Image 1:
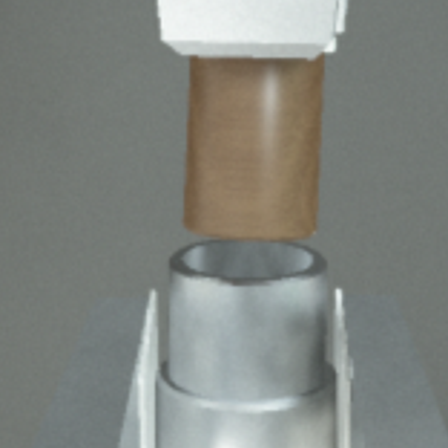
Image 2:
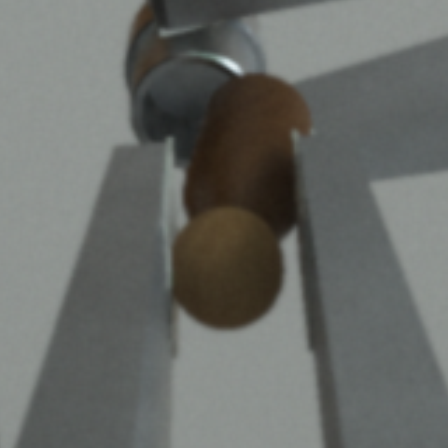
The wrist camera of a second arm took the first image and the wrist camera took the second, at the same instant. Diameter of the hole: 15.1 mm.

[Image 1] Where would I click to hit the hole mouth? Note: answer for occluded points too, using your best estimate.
x=248, y=258
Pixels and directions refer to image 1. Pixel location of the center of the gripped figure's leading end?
x=249, y=232
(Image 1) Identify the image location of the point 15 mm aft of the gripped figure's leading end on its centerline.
x=255, y=93
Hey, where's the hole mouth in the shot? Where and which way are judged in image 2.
x=194, y=113
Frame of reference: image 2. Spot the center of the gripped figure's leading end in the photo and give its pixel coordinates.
x=258, y=120
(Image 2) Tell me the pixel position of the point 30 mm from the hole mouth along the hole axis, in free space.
x=191, y=228
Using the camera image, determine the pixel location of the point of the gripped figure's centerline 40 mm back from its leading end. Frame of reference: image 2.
x=222, y=286
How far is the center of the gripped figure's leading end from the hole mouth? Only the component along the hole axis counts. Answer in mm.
6 mm
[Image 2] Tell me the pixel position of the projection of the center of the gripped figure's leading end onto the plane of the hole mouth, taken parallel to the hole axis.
x=257, y=102
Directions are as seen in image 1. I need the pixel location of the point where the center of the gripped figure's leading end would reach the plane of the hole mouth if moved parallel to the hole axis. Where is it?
x=249, y=282
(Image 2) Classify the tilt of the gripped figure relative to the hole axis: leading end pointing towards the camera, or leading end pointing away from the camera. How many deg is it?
away, 1°
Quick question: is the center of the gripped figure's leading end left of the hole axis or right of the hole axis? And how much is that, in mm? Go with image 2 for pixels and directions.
right, 9 mm
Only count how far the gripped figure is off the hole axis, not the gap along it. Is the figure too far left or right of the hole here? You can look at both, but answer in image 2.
right
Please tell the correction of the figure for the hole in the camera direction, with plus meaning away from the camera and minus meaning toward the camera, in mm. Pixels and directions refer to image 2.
+2 mm
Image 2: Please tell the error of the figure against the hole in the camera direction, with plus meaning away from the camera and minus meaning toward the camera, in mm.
-2 mm
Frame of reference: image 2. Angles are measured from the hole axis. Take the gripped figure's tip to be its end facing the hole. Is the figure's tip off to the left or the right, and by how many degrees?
The right, 7°
